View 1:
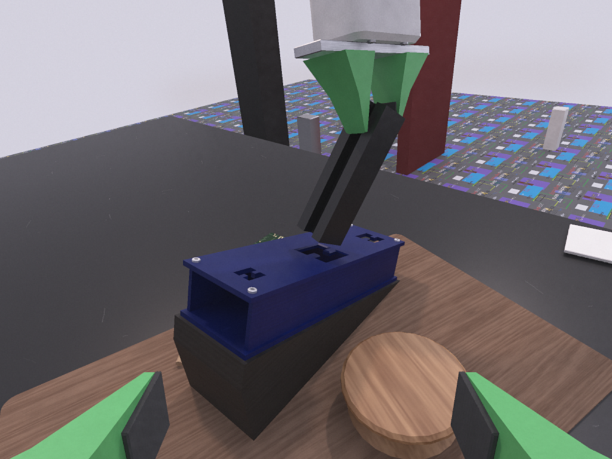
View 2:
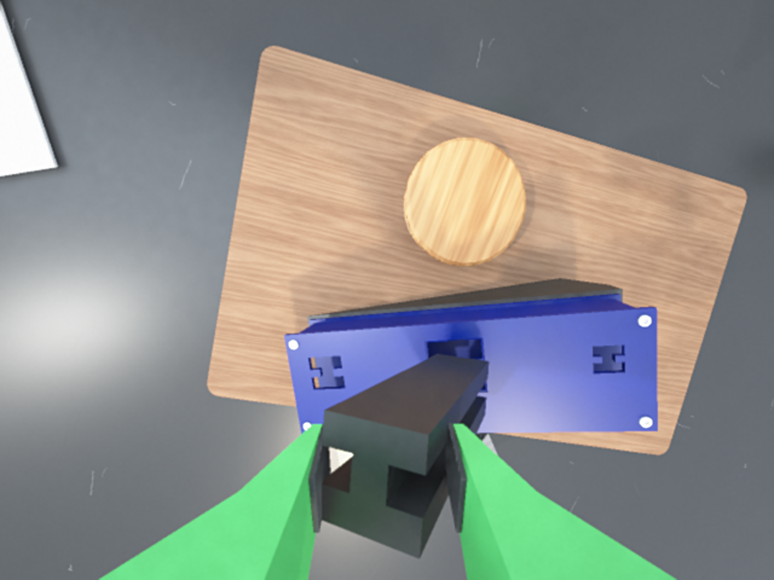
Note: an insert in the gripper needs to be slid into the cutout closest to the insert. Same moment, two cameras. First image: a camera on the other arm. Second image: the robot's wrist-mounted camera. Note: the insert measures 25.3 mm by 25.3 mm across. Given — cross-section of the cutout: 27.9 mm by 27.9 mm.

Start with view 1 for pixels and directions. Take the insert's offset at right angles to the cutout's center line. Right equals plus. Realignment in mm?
4.1 mm

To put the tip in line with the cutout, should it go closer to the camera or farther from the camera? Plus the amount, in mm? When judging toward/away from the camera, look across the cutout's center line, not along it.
closer, 0.6 mm

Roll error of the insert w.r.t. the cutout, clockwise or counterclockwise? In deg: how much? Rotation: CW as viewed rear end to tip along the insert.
clockwise, 8.2°

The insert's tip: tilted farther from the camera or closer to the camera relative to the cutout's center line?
closer

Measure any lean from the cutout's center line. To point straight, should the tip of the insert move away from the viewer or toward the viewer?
away
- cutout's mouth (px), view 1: [321, 252]
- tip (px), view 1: [318, 235]
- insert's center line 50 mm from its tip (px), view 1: [349, 174]
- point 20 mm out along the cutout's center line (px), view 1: [325, 226]
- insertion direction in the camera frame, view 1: [-0.14, 0.95, 0.27]
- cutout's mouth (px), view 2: [455, 366]
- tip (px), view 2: [460, 383]
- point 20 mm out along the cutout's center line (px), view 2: [456, 383]
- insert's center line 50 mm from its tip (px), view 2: [432, 413]
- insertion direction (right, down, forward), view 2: [0.19, -0.17, 0.97]
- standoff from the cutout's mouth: 12.0 mm
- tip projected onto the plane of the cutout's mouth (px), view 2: [460, 373]
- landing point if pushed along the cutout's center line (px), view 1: [316, 251]
